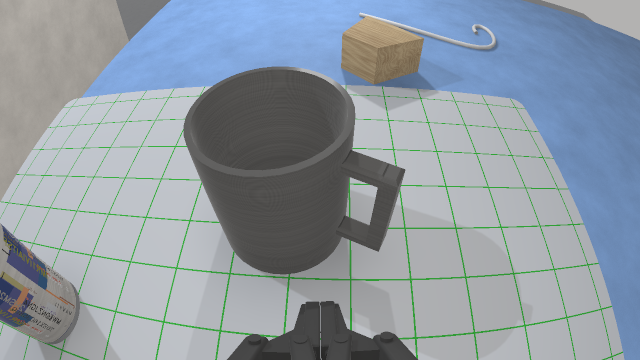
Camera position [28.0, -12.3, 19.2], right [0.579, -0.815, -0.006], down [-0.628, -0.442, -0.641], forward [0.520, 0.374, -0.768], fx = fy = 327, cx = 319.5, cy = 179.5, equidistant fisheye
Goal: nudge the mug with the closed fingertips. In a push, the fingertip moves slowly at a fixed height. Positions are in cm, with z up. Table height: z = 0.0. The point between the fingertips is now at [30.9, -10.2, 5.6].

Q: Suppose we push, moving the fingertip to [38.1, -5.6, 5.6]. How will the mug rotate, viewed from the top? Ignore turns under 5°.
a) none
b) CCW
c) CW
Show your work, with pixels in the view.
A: The push goes from [320, 323] to [327, 169].
In the view, it goes mostly up.
The center of mass is at [287, 185]. Projected to the push's height, it's at [284, 168].
The push's line passes right of the center of mass.
Pushing up, right of the center of mass, turns it counterclockwise.
Answer: b

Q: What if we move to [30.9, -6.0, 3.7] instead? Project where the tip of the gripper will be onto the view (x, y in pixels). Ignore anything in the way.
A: [253, 285]

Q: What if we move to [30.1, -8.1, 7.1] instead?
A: [264, 297]

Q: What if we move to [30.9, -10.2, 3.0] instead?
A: [320, 336]
